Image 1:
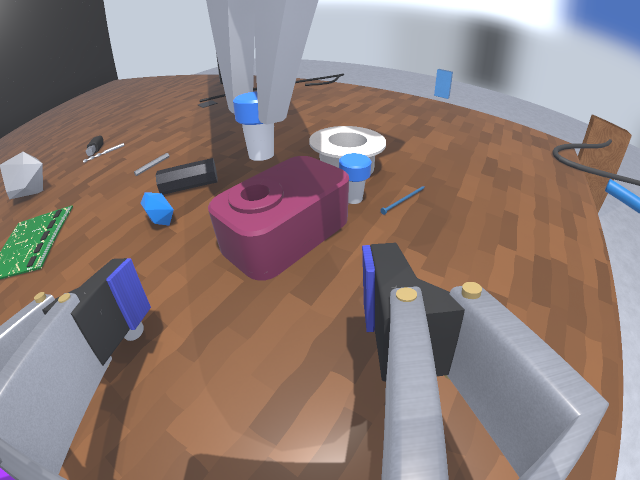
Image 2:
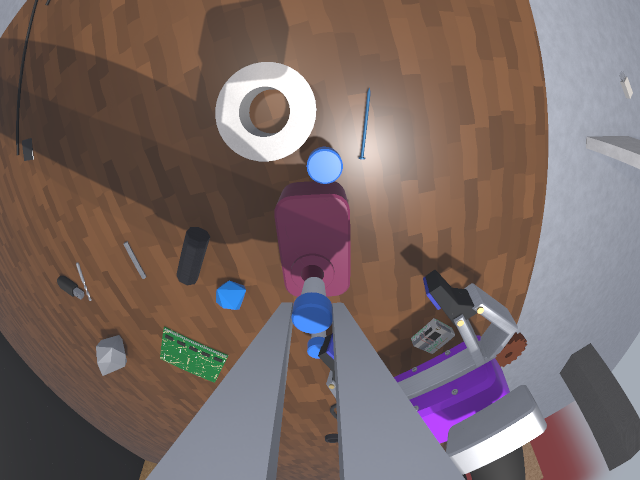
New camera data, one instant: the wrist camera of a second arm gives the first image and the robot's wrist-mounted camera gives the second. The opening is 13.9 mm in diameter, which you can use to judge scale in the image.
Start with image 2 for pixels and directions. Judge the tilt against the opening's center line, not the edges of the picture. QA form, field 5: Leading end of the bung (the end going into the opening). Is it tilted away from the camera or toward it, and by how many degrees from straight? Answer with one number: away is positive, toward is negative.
1.8°

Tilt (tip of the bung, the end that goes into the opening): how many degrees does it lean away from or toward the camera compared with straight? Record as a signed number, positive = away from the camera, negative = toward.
1.8°

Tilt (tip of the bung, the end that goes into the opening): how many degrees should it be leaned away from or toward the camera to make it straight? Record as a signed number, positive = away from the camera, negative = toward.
-1.8°

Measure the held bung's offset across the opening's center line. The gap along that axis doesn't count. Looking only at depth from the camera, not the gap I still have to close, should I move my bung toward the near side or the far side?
Toward the far side.

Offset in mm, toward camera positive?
5.4 mm

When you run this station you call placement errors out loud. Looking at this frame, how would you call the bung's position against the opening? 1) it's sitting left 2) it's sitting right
2

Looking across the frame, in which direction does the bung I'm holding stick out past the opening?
To the right.
